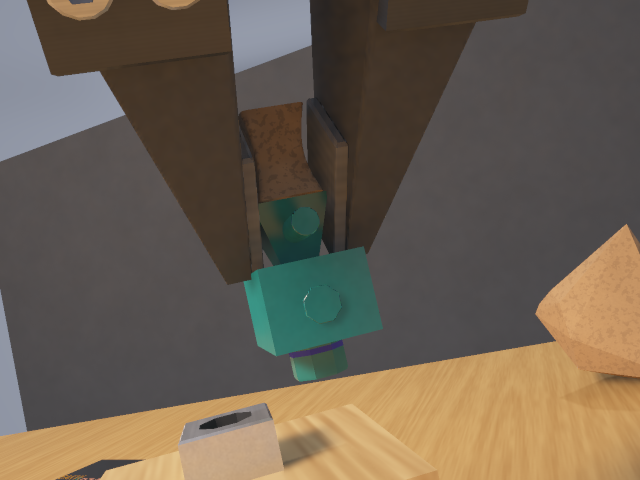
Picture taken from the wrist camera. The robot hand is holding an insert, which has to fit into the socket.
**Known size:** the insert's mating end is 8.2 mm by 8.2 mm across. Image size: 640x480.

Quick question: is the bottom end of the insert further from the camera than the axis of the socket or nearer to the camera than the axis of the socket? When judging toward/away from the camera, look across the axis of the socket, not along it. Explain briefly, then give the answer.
Bottom at [321, 374], socket at [225, 420]
Gap along the axis ≈ 4.1 mm
Pushed straight in, it lands at [327, 399]
Its miss has a component of 5.4 px nearer to the camera
Scale that way ≈ 1.21 px/mm
Offset = 5.4 / 1.21 = 4.5 mm
=> Nearer
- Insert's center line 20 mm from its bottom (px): [293, 251]
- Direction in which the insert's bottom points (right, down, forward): [0.22, 0.97, -0.07]
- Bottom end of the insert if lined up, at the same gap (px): [220, 395]
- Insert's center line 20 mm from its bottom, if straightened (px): [293, 251]
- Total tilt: 0°
